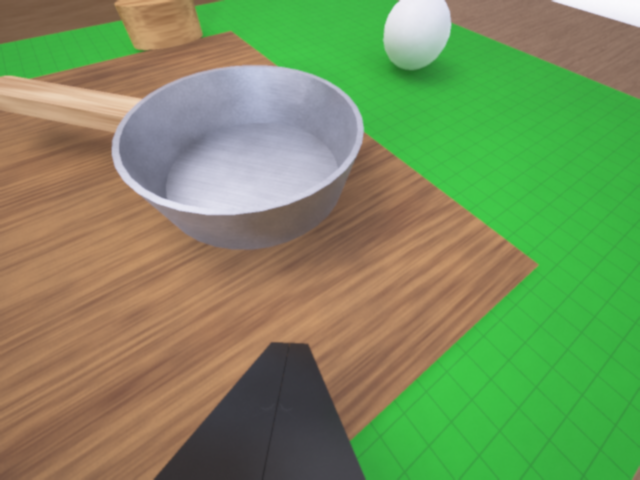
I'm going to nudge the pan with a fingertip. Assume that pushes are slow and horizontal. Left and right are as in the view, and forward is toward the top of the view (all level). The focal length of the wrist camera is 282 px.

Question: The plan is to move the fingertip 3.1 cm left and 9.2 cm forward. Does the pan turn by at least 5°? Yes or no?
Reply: No

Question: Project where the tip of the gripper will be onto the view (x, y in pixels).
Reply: (243, 174)

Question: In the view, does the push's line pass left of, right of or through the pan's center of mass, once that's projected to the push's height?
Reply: Through it

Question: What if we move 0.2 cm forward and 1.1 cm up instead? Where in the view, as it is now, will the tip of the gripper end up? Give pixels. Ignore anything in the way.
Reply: (288, 335)

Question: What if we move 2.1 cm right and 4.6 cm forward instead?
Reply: (341, 245)

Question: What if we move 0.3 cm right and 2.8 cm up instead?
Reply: (294, 323)

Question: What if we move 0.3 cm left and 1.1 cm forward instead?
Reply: (284, 319)
